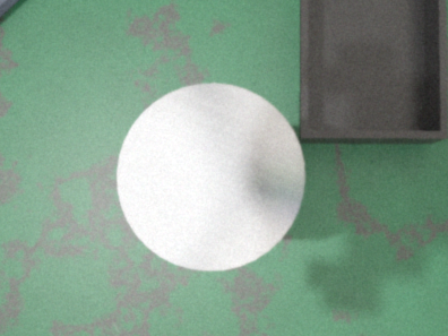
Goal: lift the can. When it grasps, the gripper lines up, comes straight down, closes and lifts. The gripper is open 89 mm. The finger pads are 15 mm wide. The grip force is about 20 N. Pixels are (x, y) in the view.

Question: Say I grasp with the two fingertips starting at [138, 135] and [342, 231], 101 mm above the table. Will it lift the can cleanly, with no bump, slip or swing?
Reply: Yes
